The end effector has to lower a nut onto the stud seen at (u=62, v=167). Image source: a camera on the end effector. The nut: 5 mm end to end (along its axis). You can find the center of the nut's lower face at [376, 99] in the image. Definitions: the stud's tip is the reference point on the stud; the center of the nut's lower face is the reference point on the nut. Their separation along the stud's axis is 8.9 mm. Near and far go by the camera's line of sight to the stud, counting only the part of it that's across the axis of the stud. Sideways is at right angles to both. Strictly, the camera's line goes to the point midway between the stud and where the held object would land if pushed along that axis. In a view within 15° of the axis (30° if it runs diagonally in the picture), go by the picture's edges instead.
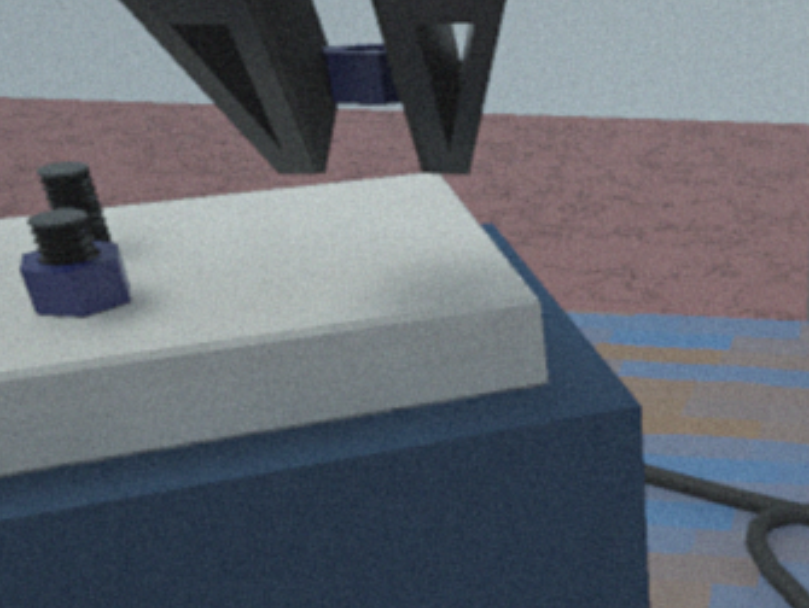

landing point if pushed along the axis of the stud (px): [390, 184]
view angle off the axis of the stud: 77 degrees
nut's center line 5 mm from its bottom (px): [369, 48]

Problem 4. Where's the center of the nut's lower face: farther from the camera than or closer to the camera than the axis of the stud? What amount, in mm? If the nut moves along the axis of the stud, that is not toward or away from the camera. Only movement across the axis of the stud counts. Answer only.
21.8 mm closer

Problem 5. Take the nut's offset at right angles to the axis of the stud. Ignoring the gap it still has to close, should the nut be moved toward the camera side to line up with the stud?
No

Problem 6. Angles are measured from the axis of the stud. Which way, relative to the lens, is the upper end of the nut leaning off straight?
Away from the lens

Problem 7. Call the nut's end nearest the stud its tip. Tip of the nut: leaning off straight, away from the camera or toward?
Toward

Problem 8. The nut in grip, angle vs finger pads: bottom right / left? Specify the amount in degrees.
0 degrees
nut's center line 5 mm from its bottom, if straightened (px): [368, 49]
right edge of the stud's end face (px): [88, 165]
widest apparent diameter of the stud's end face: 53 px
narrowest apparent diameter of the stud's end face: 12 px
